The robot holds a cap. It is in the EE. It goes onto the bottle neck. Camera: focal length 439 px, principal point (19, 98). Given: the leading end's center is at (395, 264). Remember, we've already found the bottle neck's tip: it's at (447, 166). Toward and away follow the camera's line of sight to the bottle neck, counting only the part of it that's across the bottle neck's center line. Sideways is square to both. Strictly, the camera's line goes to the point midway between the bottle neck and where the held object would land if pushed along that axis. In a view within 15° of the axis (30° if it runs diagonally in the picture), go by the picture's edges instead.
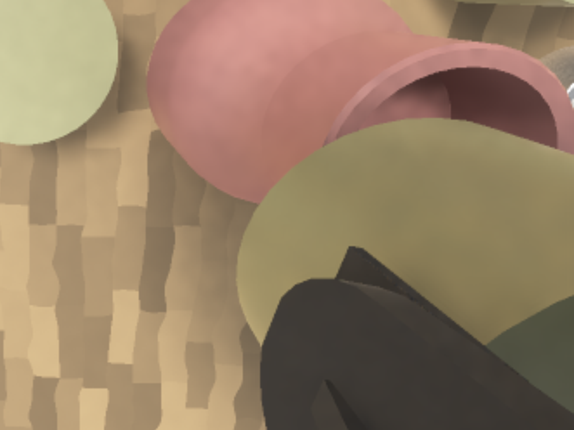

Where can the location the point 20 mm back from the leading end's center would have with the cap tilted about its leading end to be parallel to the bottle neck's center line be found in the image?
(563, 395)

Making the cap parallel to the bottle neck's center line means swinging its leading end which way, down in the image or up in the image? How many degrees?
Down, 1 degree

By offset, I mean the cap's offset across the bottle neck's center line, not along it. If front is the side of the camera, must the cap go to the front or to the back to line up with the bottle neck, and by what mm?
To the back, 3.7 mm.

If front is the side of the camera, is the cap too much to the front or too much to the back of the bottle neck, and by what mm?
Too much to the front, 3.7 mm.

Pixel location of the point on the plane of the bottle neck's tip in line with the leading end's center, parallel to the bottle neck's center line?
(357, 234)

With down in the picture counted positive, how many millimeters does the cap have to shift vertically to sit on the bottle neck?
-15.4 mm

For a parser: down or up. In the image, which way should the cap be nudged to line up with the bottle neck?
up

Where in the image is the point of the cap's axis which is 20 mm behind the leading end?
(556, 395)

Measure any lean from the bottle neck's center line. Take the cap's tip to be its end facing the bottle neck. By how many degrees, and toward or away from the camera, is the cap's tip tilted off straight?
2 degrees, away from the camera.

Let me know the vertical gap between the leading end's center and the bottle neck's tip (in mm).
7.5 mm
